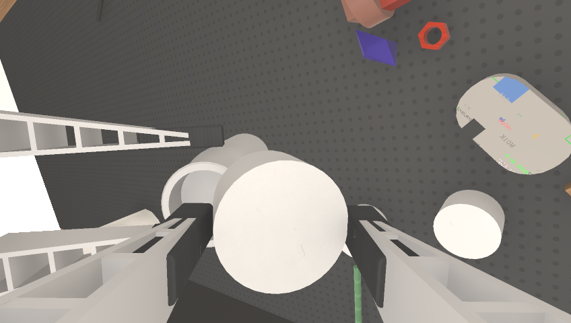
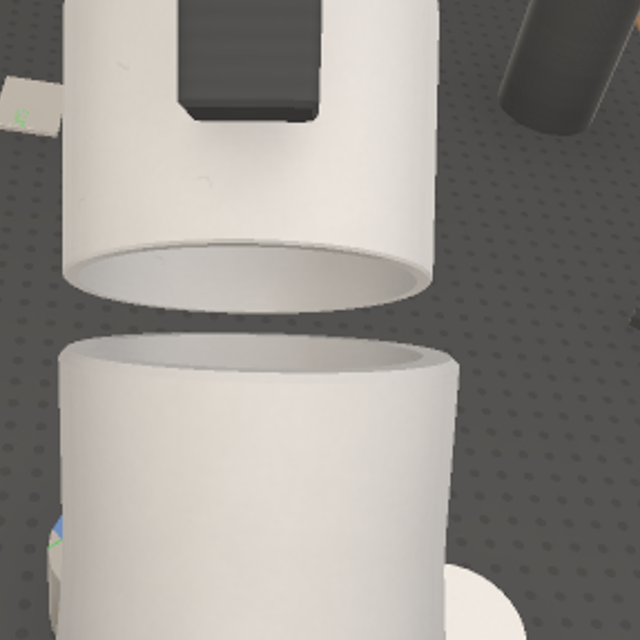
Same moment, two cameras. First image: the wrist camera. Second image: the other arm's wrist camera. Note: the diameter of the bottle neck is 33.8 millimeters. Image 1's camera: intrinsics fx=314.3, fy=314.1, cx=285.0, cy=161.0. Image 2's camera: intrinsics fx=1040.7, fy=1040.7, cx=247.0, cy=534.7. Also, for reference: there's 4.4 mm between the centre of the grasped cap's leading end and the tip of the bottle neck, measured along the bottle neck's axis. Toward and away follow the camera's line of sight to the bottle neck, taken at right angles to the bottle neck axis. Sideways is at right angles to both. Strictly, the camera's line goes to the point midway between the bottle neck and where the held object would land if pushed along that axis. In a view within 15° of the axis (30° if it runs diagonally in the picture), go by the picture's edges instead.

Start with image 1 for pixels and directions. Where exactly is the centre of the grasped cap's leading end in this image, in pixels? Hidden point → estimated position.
(267, 203)

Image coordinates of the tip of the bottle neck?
(205, 206)

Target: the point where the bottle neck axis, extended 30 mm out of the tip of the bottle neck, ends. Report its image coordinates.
(179, 237)

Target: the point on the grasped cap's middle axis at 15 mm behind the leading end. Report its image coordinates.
(275, 215)

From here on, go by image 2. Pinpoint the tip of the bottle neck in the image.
(259, 349)

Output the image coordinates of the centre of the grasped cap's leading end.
(247, 284)

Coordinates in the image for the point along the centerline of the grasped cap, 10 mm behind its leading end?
(248, 188)

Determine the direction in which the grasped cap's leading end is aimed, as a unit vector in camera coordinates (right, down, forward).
[-0.02, 1.00, 0.05]

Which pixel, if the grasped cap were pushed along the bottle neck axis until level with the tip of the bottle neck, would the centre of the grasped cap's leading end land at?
(246, 326)

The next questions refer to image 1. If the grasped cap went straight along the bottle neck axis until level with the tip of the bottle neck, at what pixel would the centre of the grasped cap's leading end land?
(268, 200)

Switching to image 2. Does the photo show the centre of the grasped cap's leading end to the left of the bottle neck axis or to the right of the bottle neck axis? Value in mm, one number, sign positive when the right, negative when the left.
-1

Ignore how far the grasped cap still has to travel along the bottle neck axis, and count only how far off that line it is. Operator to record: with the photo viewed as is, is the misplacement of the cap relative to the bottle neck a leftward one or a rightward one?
Leftward

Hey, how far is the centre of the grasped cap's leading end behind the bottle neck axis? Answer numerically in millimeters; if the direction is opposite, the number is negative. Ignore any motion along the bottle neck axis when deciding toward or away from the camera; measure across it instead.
24

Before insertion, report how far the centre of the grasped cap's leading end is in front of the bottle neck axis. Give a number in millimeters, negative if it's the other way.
-24

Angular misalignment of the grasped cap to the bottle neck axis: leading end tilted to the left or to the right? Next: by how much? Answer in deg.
right, 1 deg

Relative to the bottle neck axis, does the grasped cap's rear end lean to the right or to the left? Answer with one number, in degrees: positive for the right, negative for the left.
-1

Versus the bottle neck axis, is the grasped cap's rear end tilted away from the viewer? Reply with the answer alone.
yes

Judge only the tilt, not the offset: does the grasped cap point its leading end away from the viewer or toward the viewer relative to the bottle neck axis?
toward

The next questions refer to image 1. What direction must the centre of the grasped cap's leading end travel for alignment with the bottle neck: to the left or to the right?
left
